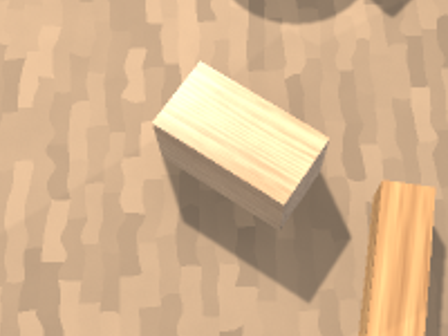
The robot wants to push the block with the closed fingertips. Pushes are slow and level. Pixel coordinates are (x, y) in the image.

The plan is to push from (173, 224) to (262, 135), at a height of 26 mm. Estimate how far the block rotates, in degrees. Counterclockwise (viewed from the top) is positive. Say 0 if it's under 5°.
37
